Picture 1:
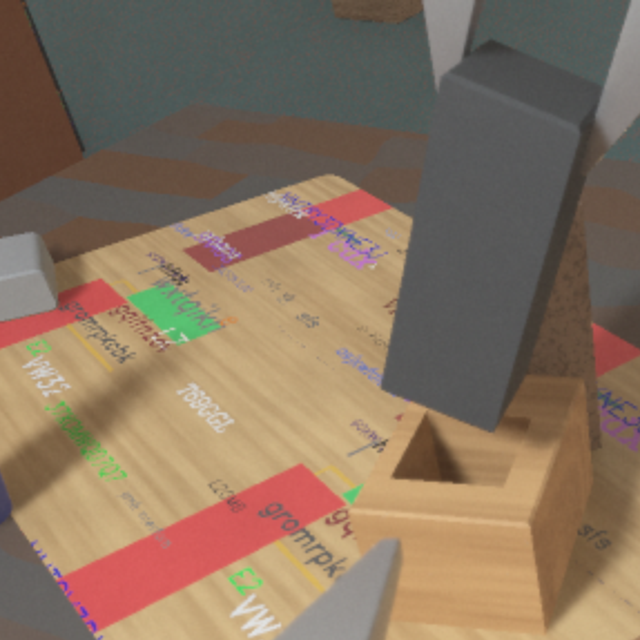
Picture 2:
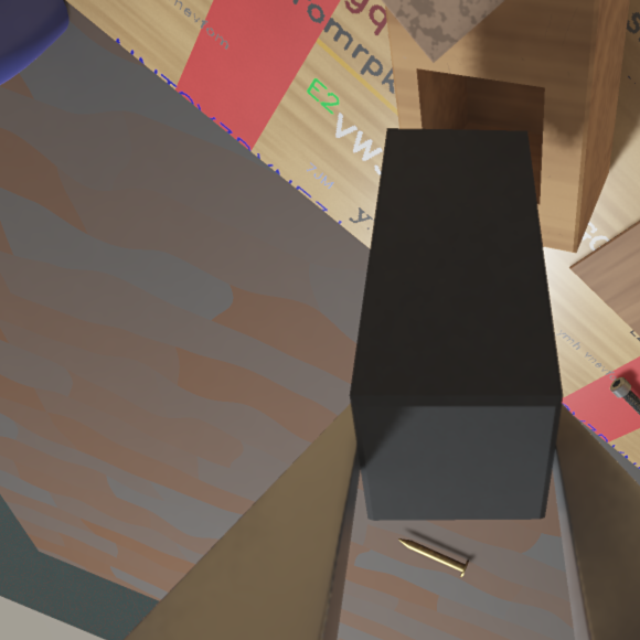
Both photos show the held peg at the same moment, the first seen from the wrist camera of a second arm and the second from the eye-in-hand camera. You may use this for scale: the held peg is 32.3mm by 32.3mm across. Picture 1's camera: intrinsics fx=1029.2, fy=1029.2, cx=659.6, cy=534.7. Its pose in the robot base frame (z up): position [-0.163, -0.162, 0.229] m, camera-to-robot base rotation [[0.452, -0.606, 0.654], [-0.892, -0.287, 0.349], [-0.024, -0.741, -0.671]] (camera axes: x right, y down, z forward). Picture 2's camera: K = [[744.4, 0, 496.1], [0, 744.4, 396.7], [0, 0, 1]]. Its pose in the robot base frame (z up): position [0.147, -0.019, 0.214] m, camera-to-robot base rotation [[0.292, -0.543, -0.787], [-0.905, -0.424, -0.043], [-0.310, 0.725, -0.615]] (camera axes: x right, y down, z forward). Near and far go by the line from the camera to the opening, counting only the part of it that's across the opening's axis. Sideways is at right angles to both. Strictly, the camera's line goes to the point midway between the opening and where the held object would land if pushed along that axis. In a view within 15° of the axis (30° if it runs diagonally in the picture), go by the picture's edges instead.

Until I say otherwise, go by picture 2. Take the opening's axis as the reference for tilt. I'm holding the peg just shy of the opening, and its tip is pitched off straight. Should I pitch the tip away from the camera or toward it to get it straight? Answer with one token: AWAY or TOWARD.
TOWARD
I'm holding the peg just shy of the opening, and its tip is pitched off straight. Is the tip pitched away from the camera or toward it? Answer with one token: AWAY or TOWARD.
AWAY
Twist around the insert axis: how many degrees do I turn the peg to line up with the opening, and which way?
2°, counterclockwise
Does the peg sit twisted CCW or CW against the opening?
It sits twisted 2° CW.
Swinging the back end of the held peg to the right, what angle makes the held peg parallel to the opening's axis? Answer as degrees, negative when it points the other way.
-16
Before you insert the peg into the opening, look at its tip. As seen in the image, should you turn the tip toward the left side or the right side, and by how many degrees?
The right side, 16 degrees
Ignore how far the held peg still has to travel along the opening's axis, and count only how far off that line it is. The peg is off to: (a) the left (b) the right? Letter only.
b
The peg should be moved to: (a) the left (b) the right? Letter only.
a
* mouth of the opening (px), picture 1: (463, 447)
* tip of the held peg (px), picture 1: (455, 384)
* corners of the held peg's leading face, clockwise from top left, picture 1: (424, 340), (520, 378), (489, 432), (385, 391)
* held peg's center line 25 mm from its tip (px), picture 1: (474, 310)
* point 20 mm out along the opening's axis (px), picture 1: (452, 391)
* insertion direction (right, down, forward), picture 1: [0.02, 0.74, 0.67]
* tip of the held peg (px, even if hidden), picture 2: (457, 189)
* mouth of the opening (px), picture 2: (481, 139)
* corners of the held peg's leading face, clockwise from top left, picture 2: (392, 130), (521, 133), (514, 241), (399, 239)
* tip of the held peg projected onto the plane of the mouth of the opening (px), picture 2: (486, 142)
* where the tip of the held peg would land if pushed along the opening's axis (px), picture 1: (467, 448)
